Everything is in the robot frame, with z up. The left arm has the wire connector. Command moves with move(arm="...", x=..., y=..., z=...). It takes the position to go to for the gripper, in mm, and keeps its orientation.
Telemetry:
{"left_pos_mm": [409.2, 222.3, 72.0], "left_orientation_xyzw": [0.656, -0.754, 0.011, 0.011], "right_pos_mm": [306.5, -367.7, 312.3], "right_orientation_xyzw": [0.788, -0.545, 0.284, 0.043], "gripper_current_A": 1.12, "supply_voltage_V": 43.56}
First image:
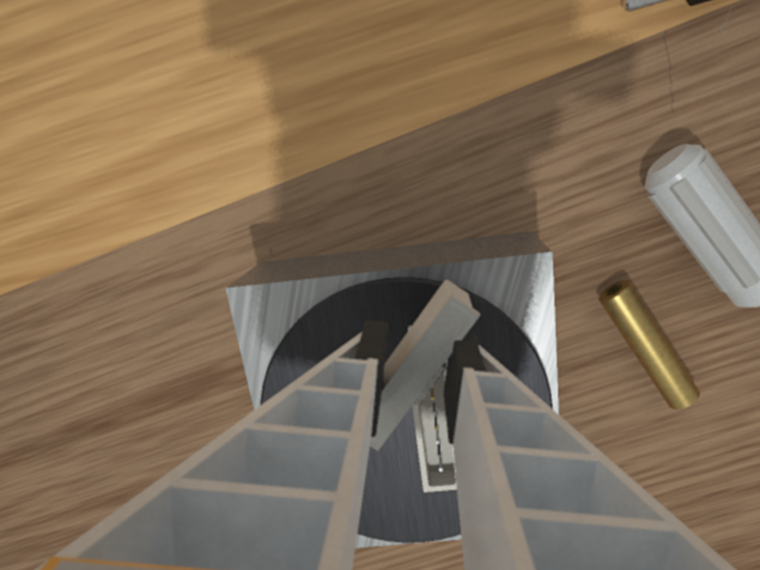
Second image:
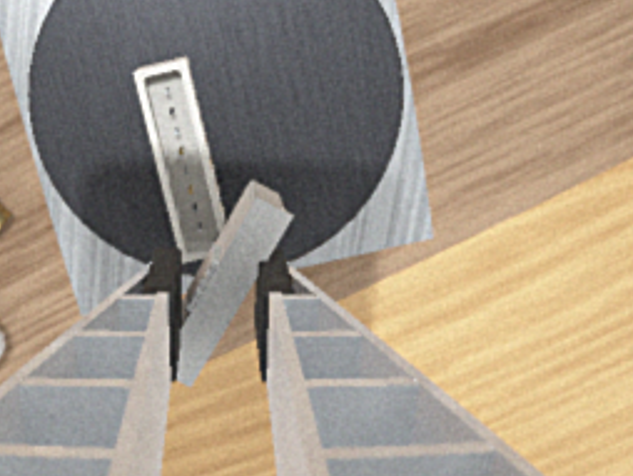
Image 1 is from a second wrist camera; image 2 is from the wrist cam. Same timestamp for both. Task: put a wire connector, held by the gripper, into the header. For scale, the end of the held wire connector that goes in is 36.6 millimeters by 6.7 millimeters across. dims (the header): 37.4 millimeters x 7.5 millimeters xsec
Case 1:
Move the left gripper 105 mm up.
move(arm="left", x=409.2, y=222.3, z=177.0)
